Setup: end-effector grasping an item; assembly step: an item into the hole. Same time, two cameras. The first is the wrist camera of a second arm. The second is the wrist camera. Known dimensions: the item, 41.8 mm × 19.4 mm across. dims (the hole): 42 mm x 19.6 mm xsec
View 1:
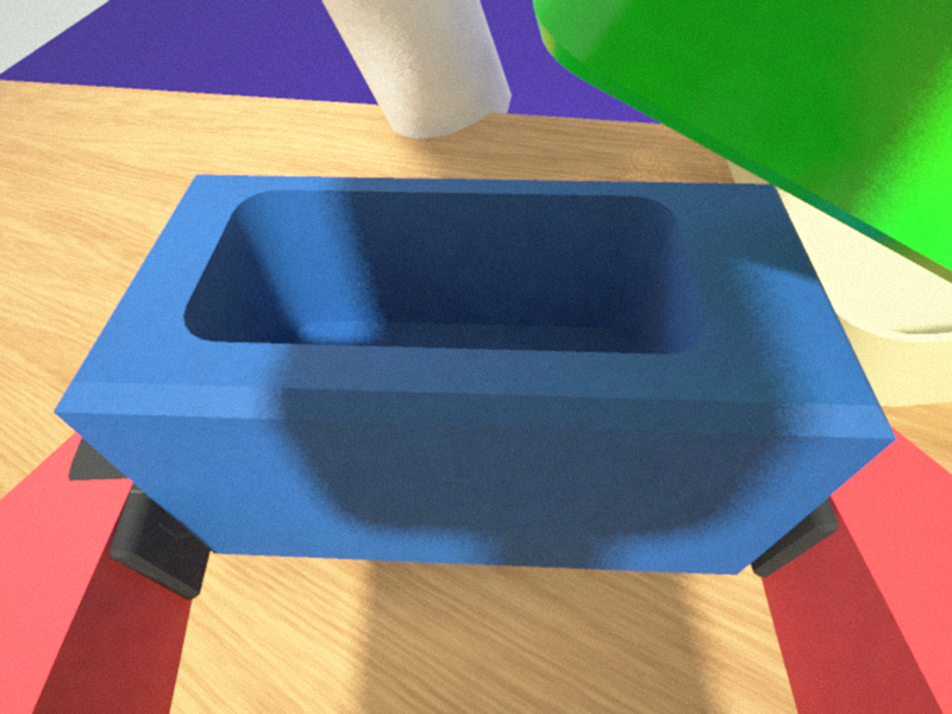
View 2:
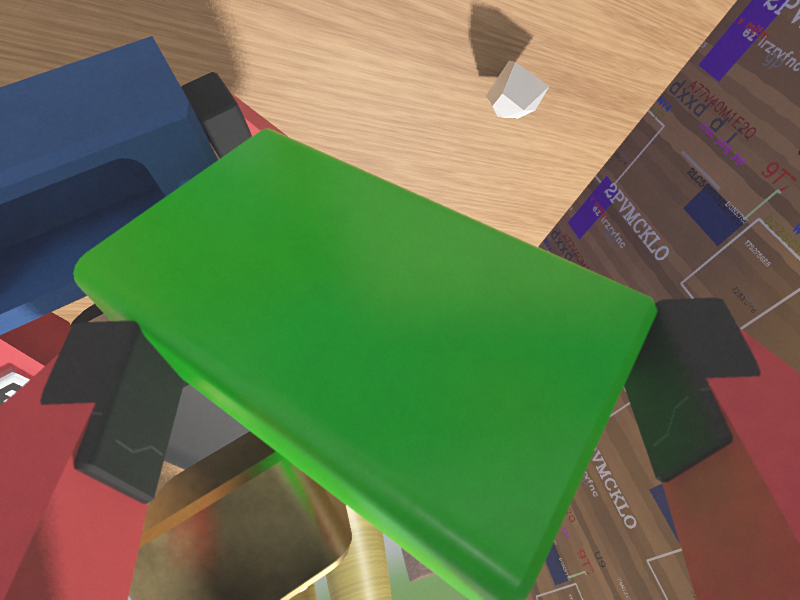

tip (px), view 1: (797,133)
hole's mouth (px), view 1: (447,260)
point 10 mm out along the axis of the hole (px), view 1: (440,158)
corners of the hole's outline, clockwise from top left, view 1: (244,189), (670,196), (715,355), (168,340)
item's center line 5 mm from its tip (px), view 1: (867,68)
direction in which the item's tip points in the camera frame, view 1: [-0.42, 0.49, 0.77]
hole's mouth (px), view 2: (50,242)
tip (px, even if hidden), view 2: (199,226)
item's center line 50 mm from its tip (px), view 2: (441,367)
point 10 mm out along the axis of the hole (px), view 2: (55,278)
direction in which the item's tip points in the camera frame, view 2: [-0.82, -0.45, 0.35]
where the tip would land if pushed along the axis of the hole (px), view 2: (183,188)
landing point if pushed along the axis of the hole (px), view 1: (732,268)

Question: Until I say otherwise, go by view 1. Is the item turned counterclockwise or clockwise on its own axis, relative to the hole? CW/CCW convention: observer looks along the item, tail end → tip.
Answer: clockwise

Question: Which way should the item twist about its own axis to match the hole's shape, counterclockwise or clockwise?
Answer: counterclockwise

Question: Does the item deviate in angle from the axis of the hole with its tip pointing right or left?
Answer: left

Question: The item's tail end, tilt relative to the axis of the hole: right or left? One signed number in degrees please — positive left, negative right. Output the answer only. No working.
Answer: -26

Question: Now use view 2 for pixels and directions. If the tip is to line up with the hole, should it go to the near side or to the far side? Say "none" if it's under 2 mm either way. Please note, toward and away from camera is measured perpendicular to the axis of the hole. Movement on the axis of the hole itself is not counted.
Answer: far side

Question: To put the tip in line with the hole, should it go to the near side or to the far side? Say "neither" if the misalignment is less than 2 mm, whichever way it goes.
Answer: far side
